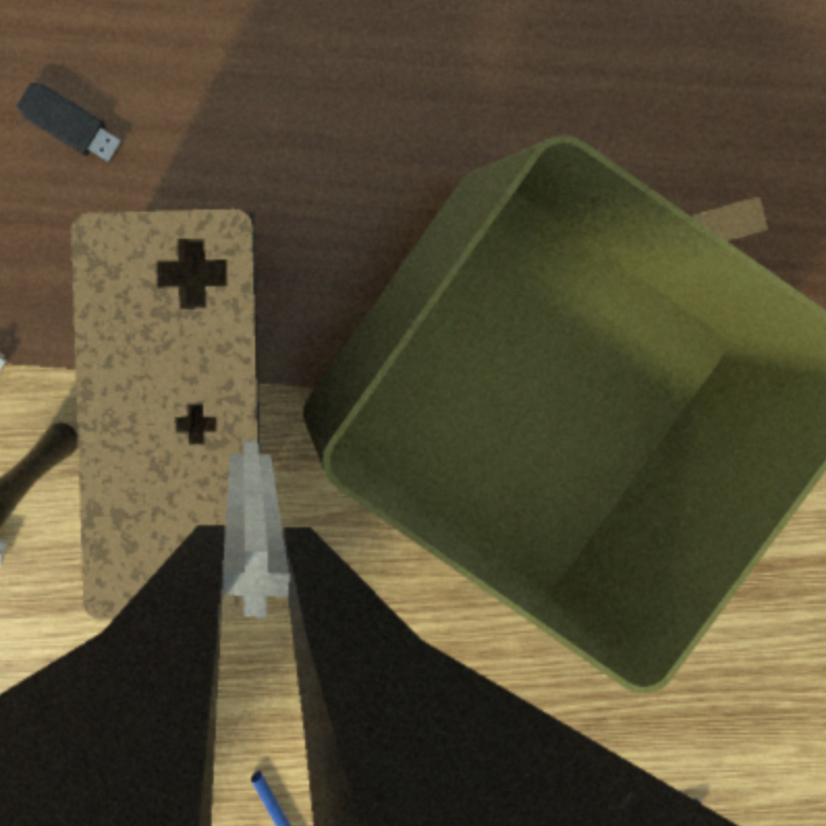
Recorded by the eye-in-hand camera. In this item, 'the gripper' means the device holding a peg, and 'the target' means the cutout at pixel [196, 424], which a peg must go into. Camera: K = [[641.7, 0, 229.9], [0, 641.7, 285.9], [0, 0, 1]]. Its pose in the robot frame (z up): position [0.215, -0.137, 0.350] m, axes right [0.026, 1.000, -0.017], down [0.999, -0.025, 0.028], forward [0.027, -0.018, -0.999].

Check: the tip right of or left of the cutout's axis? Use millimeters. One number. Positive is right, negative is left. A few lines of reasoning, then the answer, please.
Tip at (250, 460), cutout at (196, 424)
Gap along the axis ≈ 7.9 mm
Pushed straight in, it lands at (249, 452)
Its miss has a component of 56.6 px right
Scale that way ≈ 3.29 px/mm
Offset = 56.6 / 3.29 = 17.2 mm
=> 17.2
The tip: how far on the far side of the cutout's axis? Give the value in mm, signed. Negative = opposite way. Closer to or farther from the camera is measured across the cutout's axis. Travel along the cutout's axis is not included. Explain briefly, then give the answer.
Tip at (250, 460), cutout at (196, 424)
Gap along the axis ≈ 7.9 mm
Pushed straight in, it lands at (249, 452)
Its miss has a component of 22.4 px away from the camera
Scale that way ≈ 3.27 px/mm
Offset = 22.4 / 3.27 = 6.9 mm
=> 6.9
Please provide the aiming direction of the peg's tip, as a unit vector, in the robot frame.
[0.00, 0.00, -1.00]
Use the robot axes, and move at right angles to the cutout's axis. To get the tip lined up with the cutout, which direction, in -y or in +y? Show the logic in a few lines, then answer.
Move right ≈ -17.2 mm, along [0.13, 0.99, 0.00]
Move away from the camera ≈ -6.8 mm, along [0.99, -0.13, 0.00]
y: -17.2 × 0.99 + -6.8 × -0.13 = -16.1 mm
=> -y
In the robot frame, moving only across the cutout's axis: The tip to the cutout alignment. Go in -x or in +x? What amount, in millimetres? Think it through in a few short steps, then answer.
Move right ≈ -17.2 mm, along [0.13, 0.99, 0.00]
Move away from the camera ≈ -6.8 mm, along [0.99, -0.13, 0.00]
x: -17.2 × 0.13 + -6.8 × 0.99 = -9.0 mm
=> 9.0 mm -x
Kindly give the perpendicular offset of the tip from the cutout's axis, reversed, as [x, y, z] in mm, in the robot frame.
[-9.1, -16.1, 0.0]
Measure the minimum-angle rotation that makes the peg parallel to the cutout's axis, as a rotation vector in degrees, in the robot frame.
[0, 0, 0]
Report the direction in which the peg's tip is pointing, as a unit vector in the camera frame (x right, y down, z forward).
[0.02, -0.03, 1.00]
